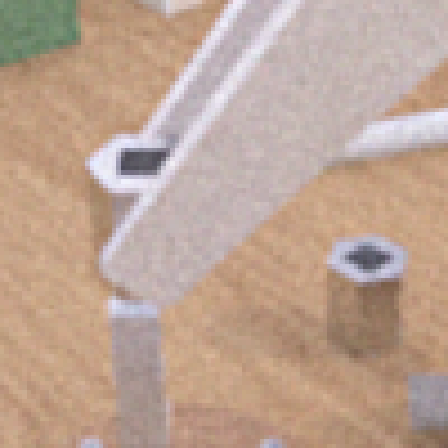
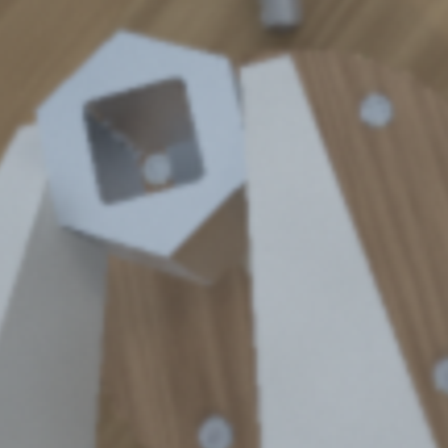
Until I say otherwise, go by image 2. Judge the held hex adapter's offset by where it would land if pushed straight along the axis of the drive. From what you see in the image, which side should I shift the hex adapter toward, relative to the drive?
The right
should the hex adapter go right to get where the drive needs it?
yes
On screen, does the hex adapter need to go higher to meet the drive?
Yes
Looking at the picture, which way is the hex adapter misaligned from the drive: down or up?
Down
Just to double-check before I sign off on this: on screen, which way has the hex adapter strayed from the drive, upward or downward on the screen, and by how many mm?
Downward, 4 mm
